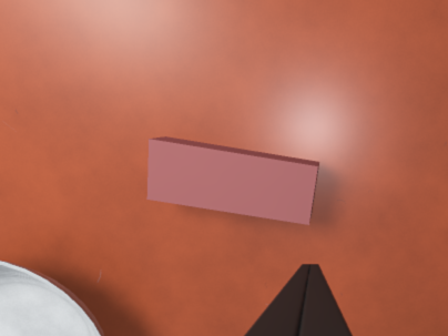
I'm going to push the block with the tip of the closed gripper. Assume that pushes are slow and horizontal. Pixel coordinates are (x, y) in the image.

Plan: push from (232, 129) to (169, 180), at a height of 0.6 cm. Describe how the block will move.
It slides, and turns counterclockwise by about 25° (seen from above).
